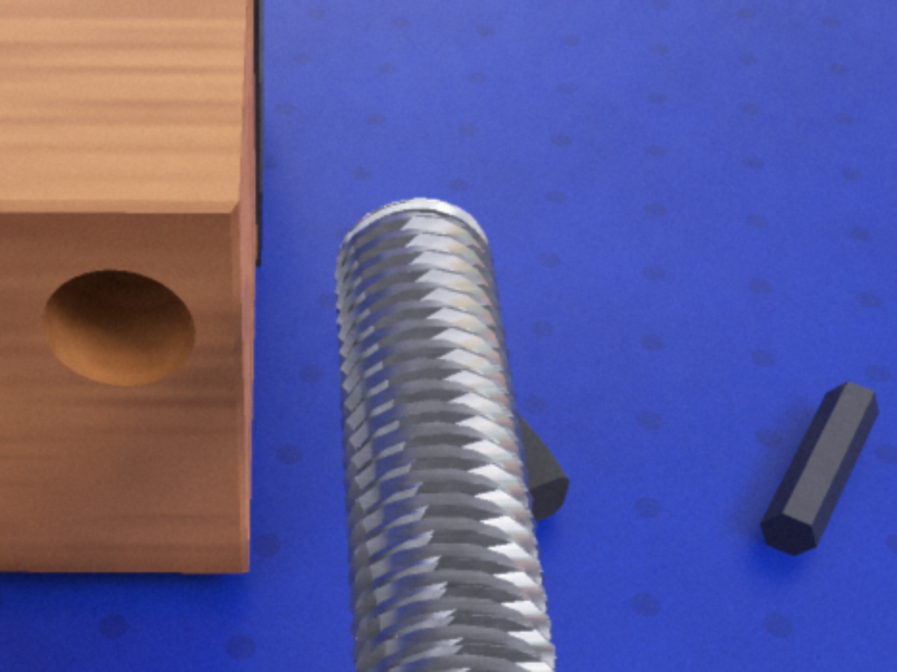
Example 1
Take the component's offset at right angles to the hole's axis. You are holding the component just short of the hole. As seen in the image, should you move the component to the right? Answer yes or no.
No
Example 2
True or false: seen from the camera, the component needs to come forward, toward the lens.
False
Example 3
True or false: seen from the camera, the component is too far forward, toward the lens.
True
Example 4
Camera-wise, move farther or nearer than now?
Farther
